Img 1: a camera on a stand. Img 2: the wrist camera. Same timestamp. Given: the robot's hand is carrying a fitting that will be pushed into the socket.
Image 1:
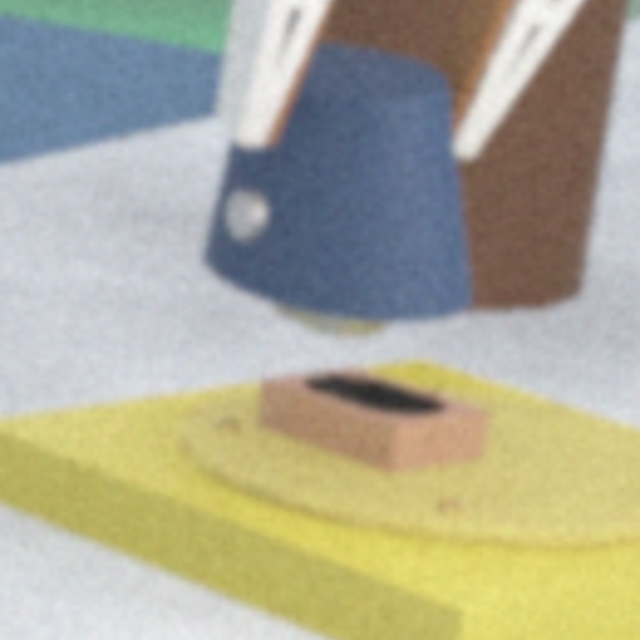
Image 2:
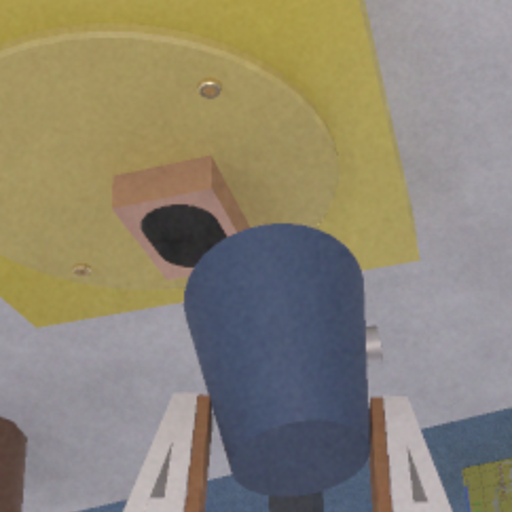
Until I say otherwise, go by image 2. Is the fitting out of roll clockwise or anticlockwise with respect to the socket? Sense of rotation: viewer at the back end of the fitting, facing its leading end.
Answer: Clockwise
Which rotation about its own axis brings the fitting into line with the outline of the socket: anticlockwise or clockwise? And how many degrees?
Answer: Anticlockwise, 12.1°
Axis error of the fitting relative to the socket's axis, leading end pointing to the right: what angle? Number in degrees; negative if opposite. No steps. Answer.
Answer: -5.4
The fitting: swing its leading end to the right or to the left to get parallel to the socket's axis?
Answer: Right
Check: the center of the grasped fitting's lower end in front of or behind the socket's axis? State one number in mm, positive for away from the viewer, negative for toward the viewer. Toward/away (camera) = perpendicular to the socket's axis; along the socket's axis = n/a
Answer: -11.2
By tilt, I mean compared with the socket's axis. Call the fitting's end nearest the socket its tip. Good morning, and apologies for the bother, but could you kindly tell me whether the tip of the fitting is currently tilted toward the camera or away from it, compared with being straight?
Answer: Away
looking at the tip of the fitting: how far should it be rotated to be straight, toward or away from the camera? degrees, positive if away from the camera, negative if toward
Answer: -1.8°
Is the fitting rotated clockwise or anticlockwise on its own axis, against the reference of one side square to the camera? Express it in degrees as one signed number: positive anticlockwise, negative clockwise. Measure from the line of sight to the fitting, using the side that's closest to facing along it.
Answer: -1.3
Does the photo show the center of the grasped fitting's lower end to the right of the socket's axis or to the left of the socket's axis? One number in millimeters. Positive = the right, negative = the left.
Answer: 16.2
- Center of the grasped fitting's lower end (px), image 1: [331, 318]
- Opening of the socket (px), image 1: [375, 394]
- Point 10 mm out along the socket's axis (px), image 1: [384, 333]
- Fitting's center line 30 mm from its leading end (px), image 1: [344, 126]
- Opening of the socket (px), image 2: [187, 238]
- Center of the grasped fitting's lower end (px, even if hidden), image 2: [270, 273]
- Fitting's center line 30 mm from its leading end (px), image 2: [293, 416]
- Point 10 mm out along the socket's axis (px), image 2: [187, 279]
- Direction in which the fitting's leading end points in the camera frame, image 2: [-0.14, -0.90, 0.41]
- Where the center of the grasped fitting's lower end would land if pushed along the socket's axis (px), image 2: [266, 205]
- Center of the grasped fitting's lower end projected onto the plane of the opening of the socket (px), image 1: [317, 416]
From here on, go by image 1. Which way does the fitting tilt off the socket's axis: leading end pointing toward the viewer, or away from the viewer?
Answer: Away
